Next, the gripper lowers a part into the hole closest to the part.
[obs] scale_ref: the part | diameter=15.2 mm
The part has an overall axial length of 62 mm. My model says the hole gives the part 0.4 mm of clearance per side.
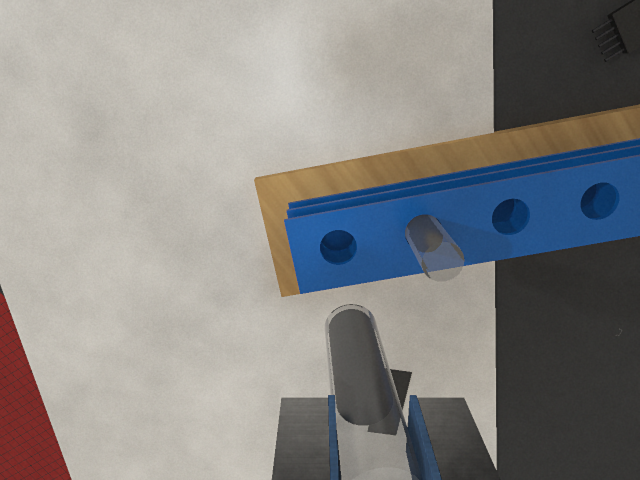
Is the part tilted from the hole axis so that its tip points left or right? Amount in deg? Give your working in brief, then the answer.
Tip at (350, 325)
50 mm back along its center line: (374, 451)
If it were straight, that would be at (365, 451)
The difference has a component of 9.0 px right
At about 5.12 px/mm, that's 9.0 / 5.12 = 1.8 mm
Its back end leans asin(1.8 / 50) = 2° that way, so its tip points left
Final answer: left, 2°

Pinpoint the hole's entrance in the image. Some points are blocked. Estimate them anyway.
(338, 247)

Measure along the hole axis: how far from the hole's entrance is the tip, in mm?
69.0 mm

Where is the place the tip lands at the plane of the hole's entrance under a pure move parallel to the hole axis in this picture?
(340, 246)
